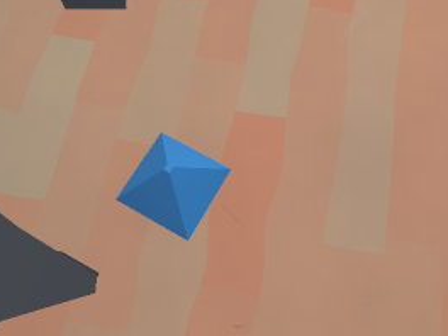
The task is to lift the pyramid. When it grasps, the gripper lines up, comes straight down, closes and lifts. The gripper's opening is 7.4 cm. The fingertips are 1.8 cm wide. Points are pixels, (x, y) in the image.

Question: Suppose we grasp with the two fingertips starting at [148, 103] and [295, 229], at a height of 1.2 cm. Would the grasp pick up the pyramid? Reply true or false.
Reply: false
